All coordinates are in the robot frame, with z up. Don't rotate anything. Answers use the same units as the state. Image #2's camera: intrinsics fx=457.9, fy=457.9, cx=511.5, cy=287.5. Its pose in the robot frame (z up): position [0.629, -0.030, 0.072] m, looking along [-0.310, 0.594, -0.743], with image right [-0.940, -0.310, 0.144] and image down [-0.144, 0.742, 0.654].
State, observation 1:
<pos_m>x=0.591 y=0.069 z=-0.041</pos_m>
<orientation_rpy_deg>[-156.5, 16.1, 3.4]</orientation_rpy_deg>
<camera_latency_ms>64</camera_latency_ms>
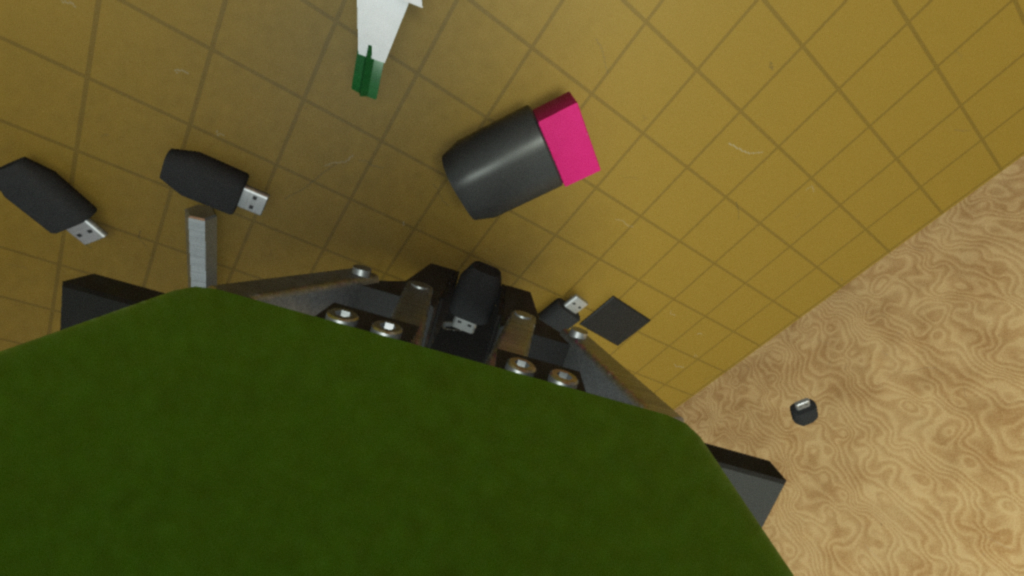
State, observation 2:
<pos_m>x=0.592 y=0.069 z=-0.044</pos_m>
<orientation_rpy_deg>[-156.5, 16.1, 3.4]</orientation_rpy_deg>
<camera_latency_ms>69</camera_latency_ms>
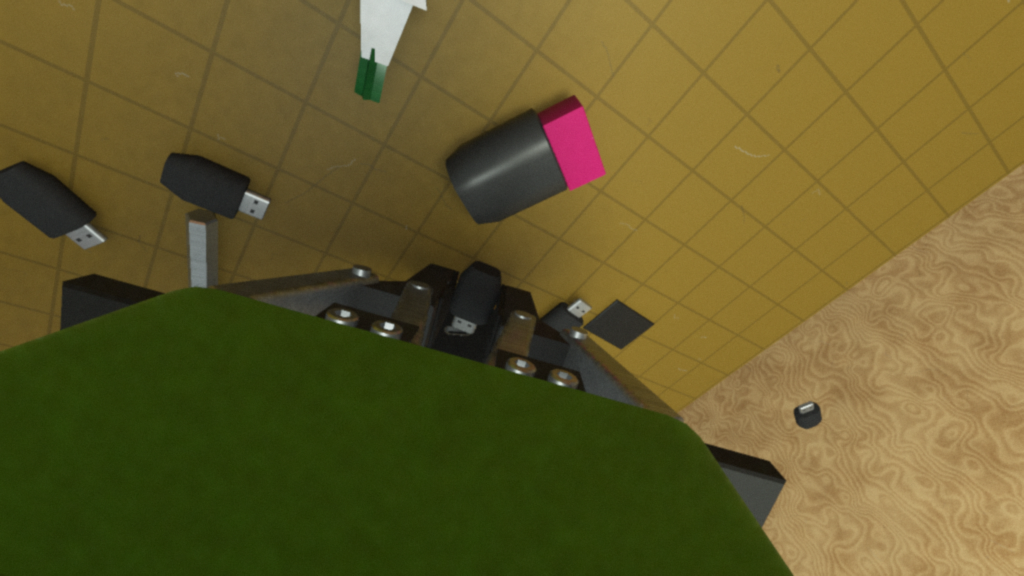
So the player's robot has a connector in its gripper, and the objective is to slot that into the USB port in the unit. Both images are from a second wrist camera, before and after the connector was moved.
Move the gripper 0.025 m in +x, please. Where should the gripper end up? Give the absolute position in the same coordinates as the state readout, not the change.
x=0.617 y=0.069 z=-0.044
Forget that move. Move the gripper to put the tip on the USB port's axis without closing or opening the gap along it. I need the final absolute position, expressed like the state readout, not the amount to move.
x=0.592 y=0.069 z=-0.049
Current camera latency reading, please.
69 ms
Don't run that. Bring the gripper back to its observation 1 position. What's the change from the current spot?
x=-0.001 y=0.000 z=0.003
